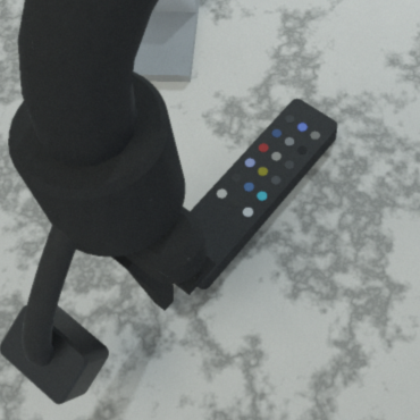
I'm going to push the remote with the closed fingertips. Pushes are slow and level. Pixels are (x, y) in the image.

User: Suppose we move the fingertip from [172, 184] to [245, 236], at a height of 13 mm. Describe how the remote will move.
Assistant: It slides, and turns counterclockwise by about 30° (seen from above).
